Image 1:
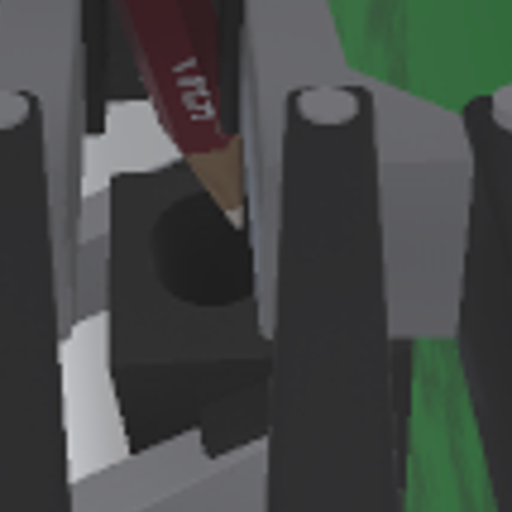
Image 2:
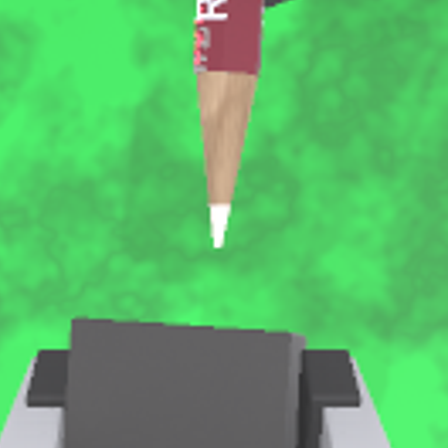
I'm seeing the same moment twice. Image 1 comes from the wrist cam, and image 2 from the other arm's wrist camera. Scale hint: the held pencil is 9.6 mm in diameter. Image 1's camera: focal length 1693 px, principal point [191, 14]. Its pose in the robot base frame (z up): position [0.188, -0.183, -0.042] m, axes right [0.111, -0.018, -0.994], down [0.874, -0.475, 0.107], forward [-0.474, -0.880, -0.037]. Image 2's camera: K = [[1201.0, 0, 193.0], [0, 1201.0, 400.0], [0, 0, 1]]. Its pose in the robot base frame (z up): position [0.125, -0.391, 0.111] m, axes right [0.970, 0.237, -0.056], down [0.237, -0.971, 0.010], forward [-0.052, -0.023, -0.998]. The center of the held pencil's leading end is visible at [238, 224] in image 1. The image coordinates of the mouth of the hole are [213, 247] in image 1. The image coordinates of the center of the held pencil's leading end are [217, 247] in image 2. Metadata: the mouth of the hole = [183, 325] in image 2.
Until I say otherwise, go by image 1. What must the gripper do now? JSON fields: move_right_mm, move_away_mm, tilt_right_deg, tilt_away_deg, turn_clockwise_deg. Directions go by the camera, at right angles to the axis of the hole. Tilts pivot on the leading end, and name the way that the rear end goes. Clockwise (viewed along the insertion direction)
{"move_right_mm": -3.4, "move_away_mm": 3.7, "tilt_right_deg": 7, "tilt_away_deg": 0, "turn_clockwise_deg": 0}
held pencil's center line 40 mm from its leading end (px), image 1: [171, 26]
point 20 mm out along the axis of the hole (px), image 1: [202, 161]
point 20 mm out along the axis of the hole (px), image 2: [193, 175]
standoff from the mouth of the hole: 11 mm
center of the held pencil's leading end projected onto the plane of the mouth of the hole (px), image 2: [212, 327]
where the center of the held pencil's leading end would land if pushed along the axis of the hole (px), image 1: [243, 269]
